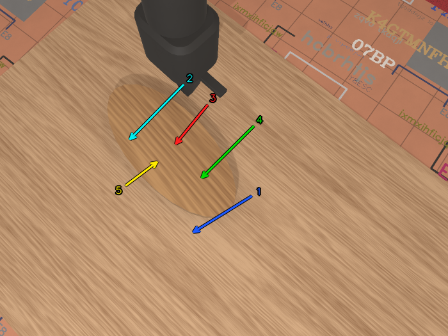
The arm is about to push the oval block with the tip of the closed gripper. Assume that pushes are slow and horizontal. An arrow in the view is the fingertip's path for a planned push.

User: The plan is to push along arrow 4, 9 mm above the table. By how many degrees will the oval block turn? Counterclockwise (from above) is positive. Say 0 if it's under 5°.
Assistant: -20
